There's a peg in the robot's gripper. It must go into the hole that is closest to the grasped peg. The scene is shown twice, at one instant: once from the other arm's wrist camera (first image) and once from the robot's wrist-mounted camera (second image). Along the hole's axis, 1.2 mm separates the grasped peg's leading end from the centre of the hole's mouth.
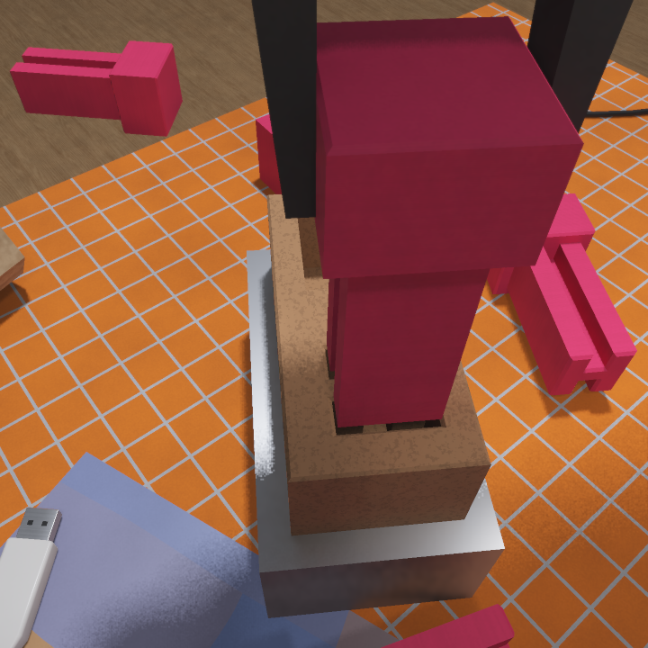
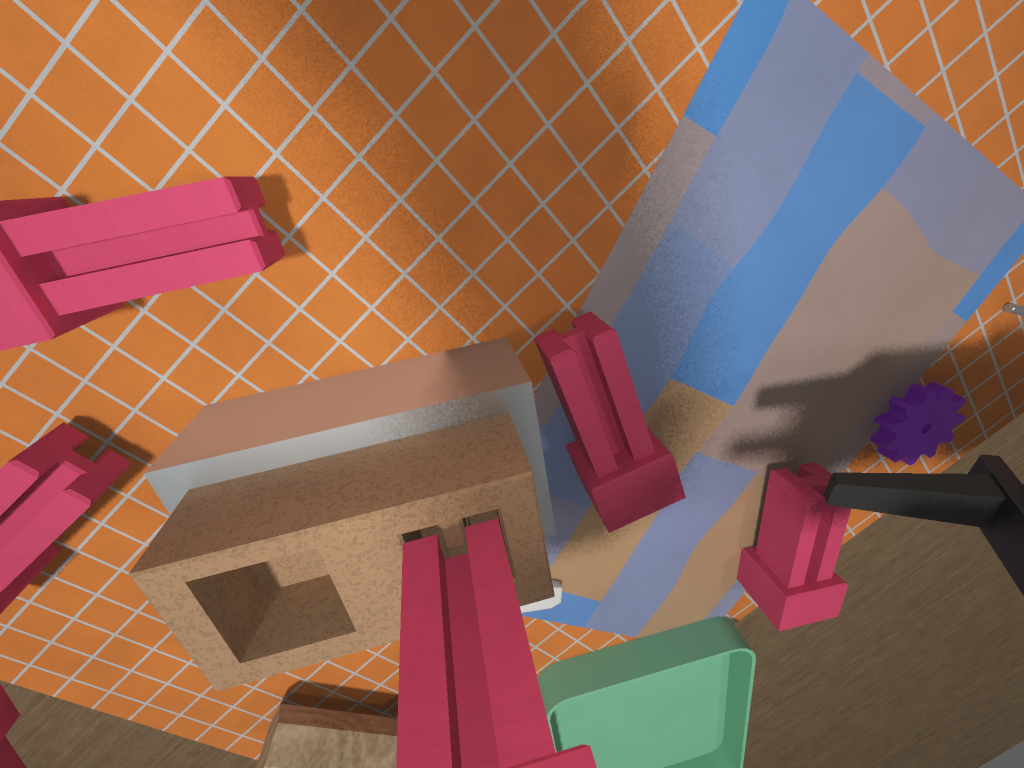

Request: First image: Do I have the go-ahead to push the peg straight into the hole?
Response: Yes. It's lined up and straight, so slide it straight in.

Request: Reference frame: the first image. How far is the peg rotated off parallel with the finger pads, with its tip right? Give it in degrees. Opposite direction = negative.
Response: 1

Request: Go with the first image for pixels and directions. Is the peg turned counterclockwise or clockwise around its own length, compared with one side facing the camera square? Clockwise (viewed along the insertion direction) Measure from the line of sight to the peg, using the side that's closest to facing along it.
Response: counterclockwise
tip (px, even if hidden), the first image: (381, 382)
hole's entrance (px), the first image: (381, 384)
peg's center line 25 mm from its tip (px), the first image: (390, 324)
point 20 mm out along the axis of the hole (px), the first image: (388, 339)
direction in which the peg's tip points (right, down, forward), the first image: [-0.02, 0.62, 0.79]
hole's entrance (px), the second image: (460, 559)
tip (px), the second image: (460, 562)
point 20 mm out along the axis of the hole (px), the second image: (467, 617)
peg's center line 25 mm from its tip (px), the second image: (470, 638)
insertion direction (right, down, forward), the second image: [-0.18, -0.41, 0.90]
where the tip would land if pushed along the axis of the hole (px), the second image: (460, 559)
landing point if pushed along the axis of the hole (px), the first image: (380, 384)

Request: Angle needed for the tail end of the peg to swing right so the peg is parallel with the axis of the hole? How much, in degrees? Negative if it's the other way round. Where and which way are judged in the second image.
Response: 0
